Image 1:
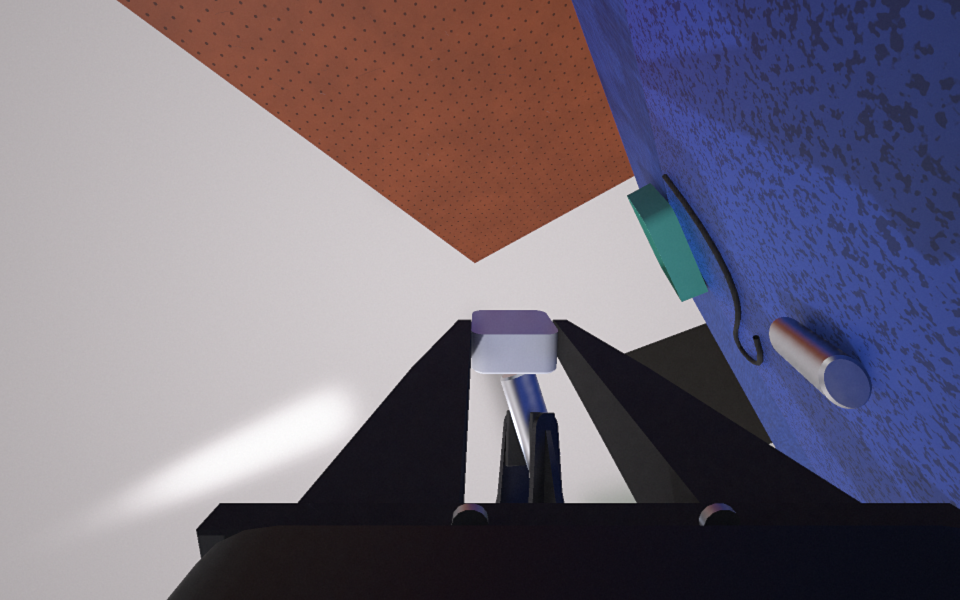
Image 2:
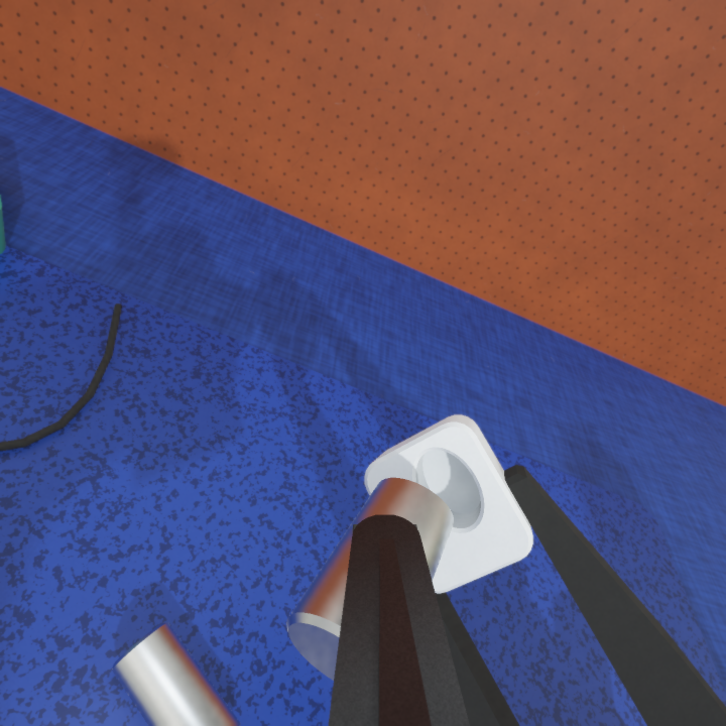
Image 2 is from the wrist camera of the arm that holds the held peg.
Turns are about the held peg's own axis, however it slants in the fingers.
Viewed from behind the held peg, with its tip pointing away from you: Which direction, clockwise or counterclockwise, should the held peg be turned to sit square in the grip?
Counterclockwise

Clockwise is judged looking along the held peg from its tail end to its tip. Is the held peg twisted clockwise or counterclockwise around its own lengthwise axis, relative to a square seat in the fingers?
Clockwise
